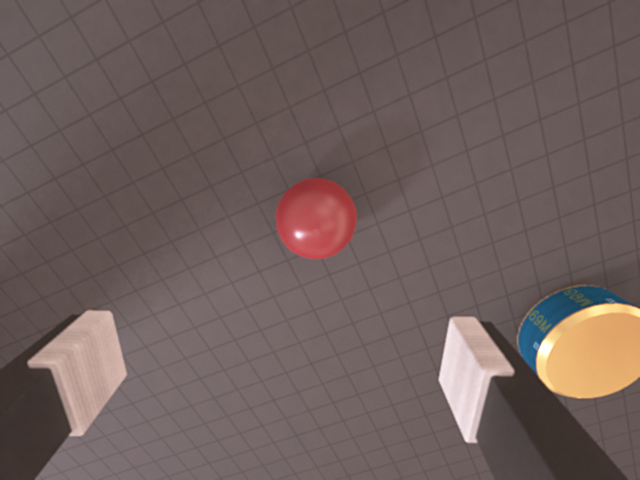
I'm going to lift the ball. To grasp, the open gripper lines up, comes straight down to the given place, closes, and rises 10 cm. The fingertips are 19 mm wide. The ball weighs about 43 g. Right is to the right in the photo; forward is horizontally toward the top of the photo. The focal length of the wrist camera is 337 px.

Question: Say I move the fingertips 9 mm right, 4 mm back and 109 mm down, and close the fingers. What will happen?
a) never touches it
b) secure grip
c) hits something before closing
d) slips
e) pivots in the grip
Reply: d

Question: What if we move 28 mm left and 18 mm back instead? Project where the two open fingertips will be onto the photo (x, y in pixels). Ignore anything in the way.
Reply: [41, 394] and [342, 399]

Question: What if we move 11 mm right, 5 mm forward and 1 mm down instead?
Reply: [157, 326] and [484, 332]

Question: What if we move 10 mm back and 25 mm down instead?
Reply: [165, 321] and [416, 325]

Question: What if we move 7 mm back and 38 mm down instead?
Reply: [178, 295] and [408, 299]
